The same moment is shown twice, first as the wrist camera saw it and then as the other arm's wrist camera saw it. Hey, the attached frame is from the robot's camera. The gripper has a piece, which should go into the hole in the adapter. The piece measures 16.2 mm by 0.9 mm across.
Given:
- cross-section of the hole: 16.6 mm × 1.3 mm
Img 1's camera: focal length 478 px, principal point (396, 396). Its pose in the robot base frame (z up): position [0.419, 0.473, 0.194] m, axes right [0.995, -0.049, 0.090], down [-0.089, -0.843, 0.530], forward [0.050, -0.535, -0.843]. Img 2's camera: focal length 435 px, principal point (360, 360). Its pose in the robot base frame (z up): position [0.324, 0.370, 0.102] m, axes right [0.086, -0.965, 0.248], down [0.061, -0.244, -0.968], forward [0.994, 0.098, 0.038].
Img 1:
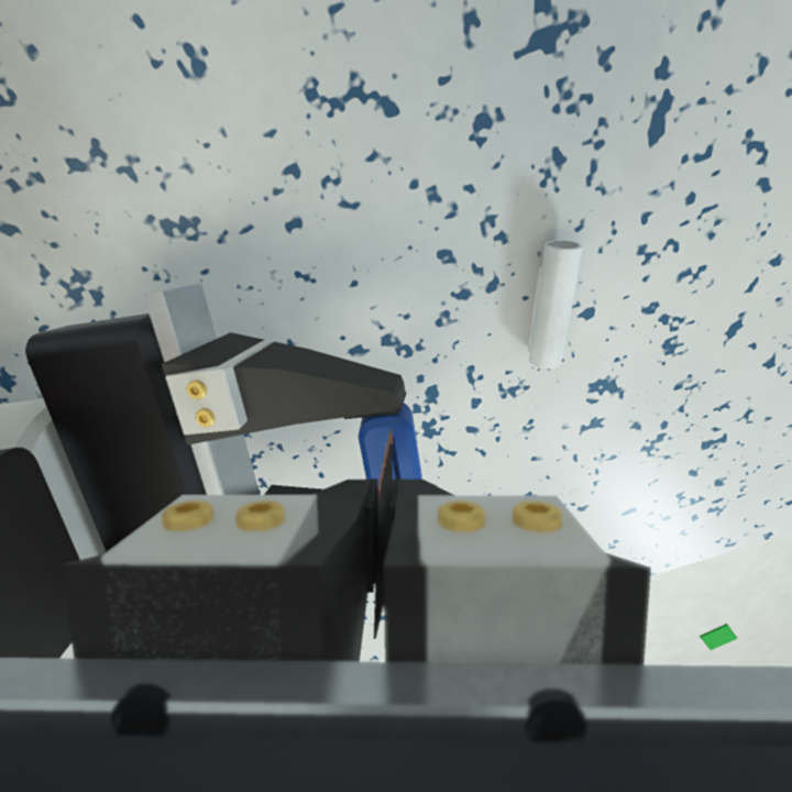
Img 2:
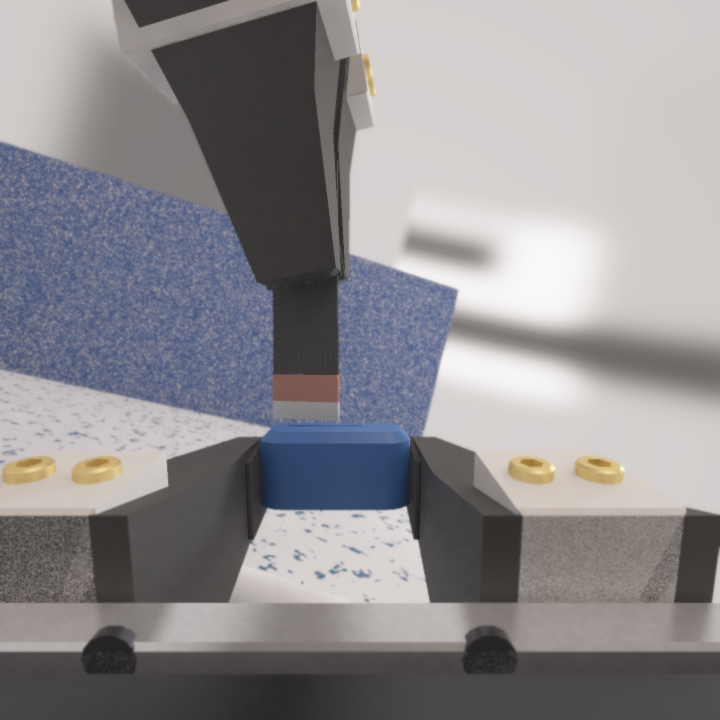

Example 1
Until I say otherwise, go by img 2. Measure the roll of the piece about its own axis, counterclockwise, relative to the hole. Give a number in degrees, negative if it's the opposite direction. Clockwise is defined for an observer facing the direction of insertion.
-20
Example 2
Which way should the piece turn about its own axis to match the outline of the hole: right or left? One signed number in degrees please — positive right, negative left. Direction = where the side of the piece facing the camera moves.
20
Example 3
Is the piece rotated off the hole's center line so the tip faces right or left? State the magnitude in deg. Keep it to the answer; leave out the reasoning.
0 deg
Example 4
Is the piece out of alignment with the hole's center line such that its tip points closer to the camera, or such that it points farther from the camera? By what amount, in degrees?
2 deg closer
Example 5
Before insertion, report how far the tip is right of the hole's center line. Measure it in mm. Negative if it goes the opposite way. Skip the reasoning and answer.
-4.3
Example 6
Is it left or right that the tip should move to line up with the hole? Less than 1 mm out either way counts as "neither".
right
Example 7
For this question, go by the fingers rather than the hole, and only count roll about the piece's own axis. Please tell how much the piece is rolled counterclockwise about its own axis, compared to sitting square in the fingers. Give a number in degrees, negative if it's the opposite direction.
-12
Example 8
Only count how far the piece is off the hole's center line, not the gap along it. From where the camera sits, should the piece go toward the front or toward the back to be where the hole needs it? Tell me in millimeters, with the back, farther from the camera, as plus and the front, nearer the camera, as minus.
+1.8 mm
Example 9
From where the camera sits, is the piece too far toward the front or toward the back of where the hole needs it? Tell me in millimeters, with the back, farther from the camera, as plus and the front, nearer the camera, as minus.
-1.8 mm
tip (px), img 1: (385, 454)
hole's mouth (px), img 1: (395, 464)
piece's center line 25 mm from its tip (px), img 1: (384, 501)
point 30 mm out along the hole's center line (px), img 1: (393, 524)
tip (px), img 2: (305, 419)
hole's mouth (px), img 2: (324, 425)
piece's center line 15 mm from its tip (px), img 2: (305, 352)
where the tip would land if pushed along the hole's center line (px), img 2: (305, 427)
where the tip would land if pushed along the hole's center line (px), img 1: (385, 452)
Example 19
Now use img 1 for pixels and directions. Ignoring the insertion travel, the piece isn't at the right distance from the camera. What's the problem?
It's too close to the camera.
